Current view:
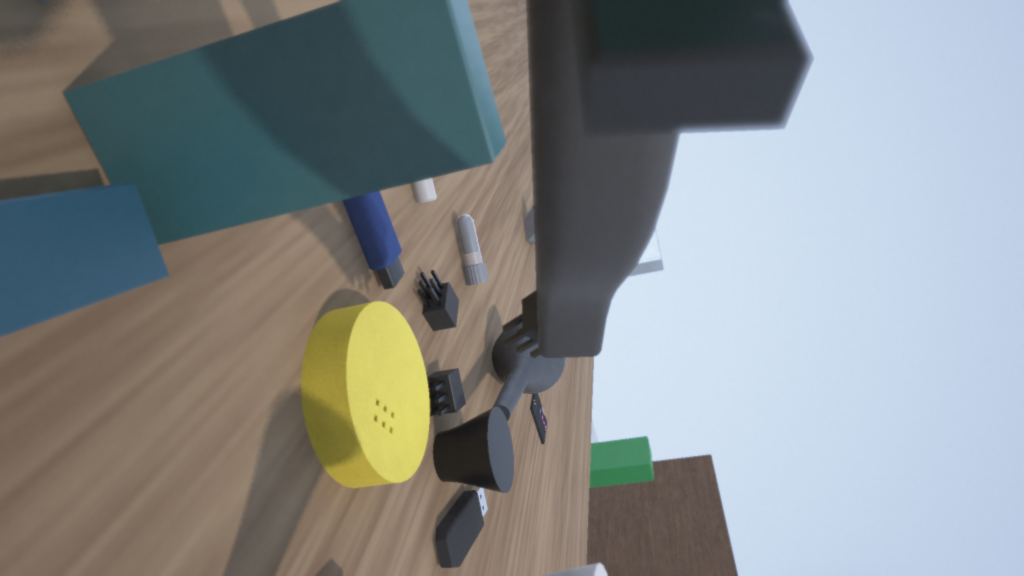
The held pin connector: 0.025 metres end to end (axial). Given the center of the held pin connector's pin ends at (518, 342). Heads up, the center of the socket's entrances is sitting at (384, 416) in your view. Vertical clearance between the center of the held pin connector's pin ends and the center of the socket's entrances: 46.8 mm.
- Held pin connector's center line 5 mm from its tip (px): (529, 335)
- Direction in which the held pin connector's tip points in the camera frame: [-0.63, 0.44, 0.64]
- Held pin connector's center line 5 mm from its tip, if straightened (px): (535, 339)
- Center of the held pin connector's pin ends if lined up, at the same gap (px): (531, 393)
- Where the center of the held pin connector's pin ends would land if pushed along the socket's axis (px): (370, 367)

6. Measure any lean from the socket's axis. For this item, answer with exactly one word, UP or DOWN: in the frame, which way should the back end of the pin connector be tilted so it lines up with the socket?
DOWN

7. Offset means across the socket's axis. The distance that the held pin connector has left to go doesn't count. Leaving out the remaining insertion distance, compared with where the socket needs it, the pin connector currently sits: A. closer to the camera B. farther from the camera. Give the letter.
A

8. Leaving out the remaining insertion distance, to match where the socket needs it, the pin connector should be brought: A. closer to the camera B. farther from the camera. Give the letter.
B

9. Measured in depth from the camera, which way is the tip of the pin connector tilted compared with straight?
Away from the camera

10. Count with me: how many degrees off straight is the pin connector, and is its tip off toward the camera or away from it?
31 degrees, away from the camera.

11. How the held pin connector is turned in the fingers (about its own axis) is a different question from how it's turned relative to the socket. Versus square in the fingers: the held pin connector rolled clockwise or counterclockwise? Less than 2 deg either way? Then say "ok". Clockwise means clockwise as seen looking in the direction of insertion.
ok
